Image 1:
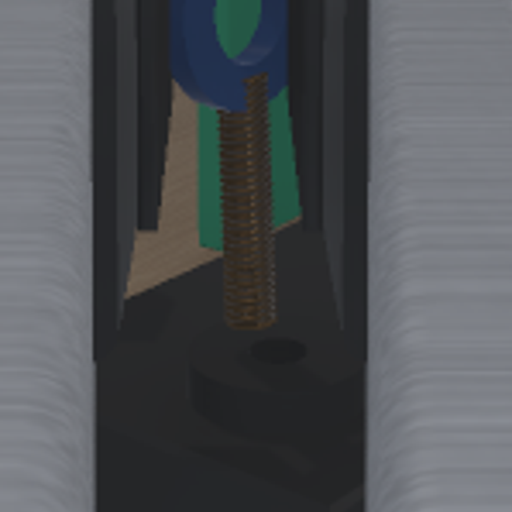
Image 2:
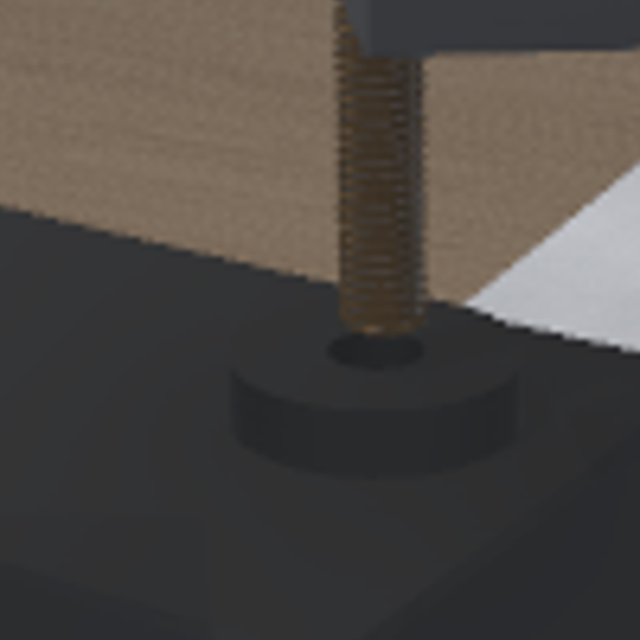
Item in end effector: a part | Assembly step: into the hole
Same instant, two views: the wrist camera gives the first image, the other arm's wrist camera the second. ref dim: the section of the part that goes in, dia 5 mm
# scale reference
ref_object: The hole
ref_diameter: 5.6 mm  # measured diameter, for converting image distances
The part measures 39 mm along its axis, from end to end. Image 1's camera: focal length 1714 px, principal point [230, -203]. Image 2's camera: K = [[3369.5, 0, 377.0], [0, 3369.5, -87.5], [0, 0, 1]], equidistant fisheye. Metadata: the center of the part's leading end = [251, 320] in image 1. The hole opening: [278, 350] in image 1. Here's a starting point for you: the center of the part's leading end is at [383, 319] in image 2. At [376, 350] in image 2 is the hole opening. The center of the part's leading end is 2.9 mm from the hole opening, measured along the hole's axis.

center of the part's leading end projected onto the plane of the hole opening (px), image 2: [383, 367]
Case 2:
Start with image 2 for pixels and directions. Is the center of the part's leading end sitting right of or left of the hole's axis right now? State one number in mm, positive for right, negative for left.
0
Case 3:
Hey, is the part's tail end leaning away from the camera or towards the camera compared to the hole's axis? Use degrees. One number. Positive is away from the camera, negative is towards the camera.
-1.8
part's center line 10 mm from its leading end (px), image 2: [380, 151]
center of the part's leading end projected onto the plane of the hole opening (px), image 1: [251, 351]
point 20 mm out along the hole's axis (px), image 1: [276, 141]
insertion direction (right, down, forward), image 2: [0.00, 0.96, 0.27]
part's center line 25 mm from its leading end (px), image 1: [241, 56]
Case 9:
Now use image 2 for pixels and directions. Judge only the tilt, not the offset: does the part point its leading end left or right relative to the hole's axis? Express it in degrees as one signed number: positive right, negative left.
0.6
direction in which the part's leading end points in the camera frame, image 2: [0.01, 0.95, 0.30]
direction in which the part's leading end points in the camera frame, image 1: [0.04, 1.00, 0.09]
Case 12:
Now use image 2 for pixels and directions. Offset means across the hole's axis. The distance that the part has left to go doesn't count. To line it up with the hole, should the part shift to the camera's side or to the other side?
the other side
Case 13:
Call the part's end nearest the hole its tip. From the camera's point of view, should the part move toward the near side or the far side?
Toward the far side.
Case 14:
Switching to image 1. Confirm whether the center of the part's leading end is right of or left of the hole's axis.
left
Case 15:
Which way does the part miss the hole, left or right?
left
